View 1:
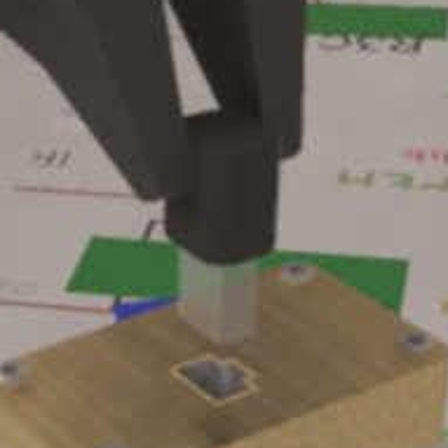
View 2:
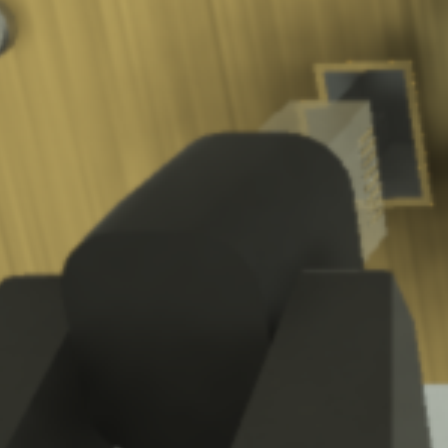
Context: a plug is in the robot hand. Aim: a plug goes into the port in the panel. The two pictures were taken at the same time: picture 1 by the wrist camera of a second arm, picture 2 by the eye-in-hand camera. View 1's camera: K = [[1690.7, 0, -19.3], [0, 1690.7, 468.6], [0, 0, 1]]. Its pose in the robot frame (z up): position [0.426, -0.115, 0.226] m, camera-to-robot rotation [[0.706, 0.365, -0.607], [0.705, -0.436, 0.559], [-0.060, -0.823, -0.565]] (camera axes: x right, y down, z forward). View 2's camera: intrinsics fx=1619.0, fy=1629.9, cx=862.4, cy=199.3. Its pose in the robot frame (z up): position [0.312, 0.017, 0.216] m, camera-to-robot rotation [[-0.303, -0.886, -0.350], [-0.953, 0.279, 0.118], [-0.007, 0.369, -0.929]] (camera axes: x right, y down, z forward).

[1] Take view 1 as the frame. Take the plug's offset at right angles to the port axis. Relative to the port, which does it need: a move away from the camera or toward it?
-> away
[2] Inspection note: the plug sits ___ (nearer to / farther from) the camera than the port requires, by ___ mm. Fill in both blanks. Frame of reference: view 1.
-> Nearer to, 1.0 mm
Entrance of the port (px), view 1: [213, 379]
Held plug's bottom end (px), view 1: [215, 326]
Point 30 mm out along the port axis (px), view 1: [216, 213]
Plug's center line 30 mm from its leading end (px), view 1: [222, 151]
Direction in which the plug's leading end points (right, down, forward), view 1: [0.05, 0.83, 0.56]
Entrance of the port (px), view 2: [374, 135]
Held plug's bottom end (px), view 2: [339, 167]
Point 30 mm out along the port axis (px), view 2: [254, 274]
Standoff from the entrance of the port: 10.6 mm
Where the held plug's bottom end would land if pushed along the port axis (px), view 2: [376, 125]
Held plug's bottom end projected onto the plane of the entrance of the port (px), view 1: [214, 382]
